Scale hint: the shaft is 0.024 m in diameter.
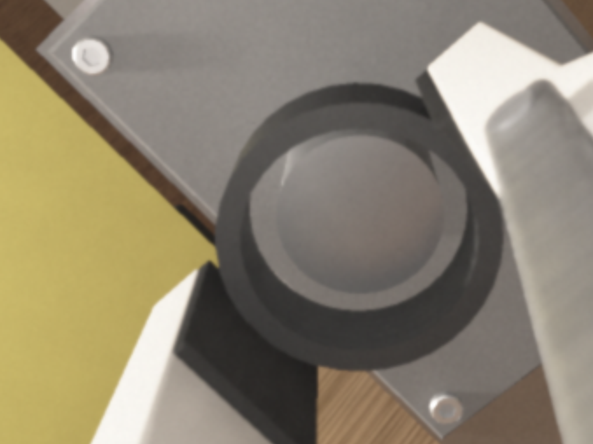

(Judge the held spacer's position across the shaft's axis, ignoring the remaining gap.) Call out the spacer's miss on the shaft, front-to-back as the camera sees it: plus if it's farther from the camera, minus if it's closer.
-1.3 mm
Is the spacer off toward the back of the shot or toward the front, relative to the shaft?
Toward the front
